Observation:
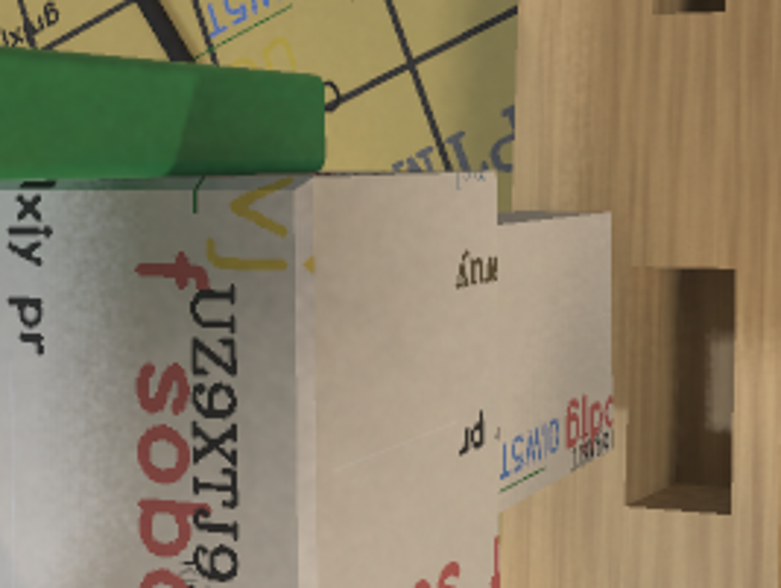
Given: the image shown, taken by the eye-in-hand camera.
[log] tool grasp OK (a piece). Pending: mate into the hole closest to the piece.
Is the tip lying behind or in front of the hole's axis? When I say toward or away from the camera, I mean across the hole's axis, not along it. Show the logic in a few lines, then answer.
Tip at (567, 327), hole at (680, 388)
Gap along the axis ≈ 12.1 mm
Pushed straight in, it lands at (597, 325)
Its miss has a component of 72.4 px away from the viewer
Scale that way ≈ 5.6 px/mm
Offset = 72.4 / 5.6 = 12.9 mm
=> Behind
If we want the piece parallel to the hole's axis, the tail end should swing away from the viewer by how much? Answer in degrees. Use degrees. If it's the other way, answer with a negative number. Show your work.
If it were straight, the piece would be seen about 24° from end-on
It's seen about 25° from end-on
Its tail end leans 25 - 24 = 1° away from the viewer, so its tip points toward the viewer
=> -1
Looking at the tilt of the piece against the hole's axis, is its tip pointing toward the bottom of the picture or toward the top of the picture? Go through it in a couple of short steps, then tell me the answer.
Tip at (567, 327)
50 mm back along its center line: (402, 379)
If it were straight, that would be at (403, 343)
The difference has a component of 35.1 px toward the bottom of the picture
At about 8.08 px/mm, that's 35.1 / 8.08 = 4.3 mm
Its tail end leans asin(4.3 / 50) = 5° that way, so its tip points toward the top of the picture
=> Up
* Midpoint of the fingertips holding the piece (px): (243, 439)
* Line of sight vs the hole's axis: 20°
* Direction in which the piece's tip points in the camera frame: [0.31, -0.02, 0.95]
